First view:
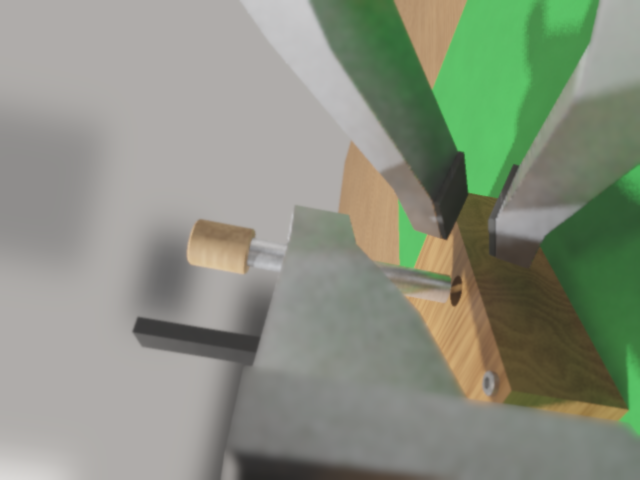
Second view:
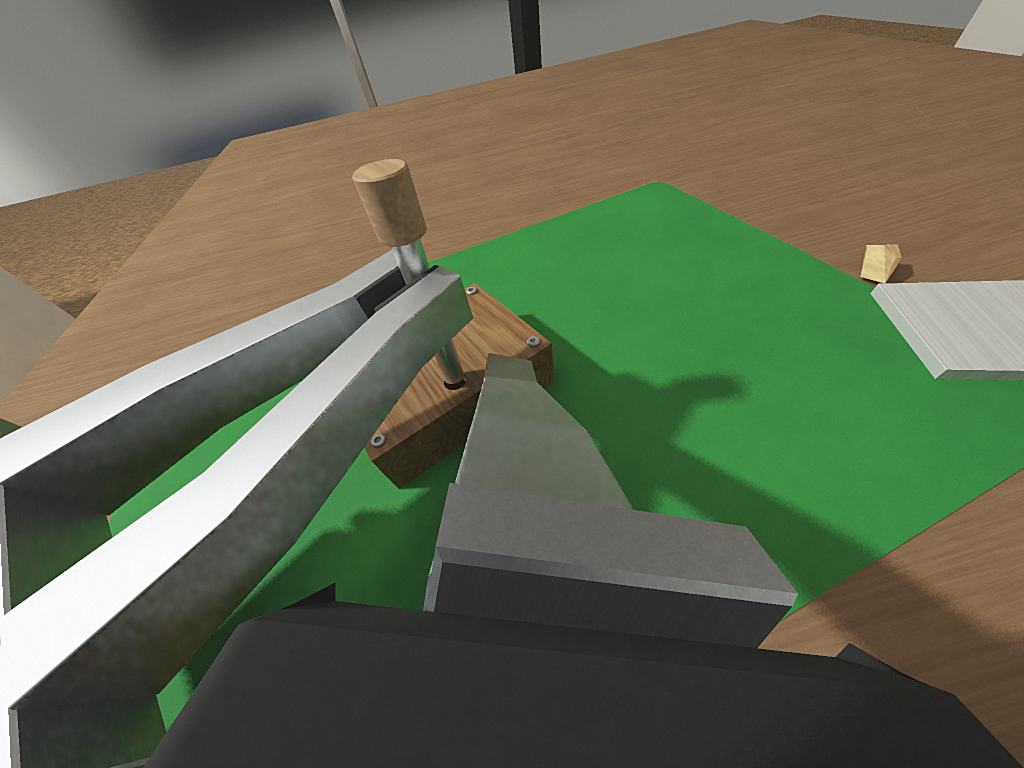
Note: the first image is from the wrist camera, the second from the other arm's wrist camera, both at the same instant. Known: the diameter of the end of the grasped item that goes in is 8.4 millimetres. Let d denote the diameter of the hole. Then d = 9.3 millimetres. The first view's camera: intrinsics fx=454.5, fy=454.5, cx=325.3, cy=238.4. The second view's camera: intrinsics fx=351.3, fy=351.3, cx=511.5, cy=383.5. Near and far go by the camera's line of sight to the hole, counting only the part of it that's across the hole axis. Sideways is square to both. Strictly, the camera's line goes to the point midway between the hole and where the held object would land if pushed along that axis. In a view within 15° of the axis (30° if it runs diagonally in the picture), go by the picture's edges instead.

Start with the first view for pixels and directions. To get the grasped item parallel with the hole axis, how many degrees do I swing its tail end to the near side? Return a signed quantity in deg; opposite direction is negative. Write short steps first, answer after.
If it were straight, the grasped item would be seen about 71° from end-on
It's seen about 73° from end-on
Its tail end leans 73 - 71 = 2° to the far side, so its tip points to the near side
So: +2
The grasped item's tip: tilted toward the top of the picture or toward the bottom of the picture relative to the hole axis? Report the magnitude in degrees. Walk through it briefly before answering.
Tip at (446, 288)
50 mm back along its center line: (278, 257)
If it were straight, that would be at (278, 258)
The difference has a component of 1.6 px toward the top of the picture
At about 3.46 px/mm, that's 1.6 / 3.46 = 0.5 mm
Its tail end leans asin(0.5 / 50) = 1° that way, so its tip points toward the bottom of the picture
So: down, 1 deg
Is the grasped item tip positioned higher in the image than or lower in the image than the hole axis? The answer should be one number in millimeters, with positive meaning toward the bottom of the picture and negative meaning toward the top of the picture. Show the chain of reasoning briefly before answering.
Tip at (446, 288), hole at (456, 291)
Gap along the axis ≈ 3.0 mm
Pushed straight in, it lands at (455, 290)
Its miss has a component of 0.6 px toward the top of the picture
Scale that way ≈ 3.4 px/mm
Offset = 0.6 / 3.4 = 0.2 mm
So: -0.2
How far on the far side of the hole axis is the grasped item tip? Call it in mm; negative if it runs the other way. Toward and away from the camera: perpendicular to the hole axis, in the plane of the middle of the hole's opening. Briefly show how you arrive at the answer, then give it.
The first view: tip at (446, 288), hole at (456, 291)
The second view: tip at (453, 375), hole at (455, 381)
Let g be the gap along the axis, d the offset away from the first view's camera, and s the offset downward in the first view
s ≈ -0.2 mm
In the first view it looks 2.9 mm out along the axis: 0.94 g + 0.35 d = 2.9
In the second view it looks 0.3 mm across the axis (right is positive): 0.6 d - 0.8 s = 0.3
Solving: g = 3.0 mm, d = 0.2 mm
So: +0.2
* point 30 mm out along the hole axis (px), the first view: (356, 273)
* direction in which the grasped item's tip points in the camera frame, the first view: [0.98, 0.19, 0.03]
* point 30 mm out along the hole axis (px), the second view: (432, 326)
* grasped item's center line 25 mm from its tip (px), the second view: (436, 327)
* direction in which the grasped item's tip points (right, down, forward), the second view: [0.11, 0.65, 0.75]
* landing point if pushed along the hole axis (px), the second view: (455, 380)
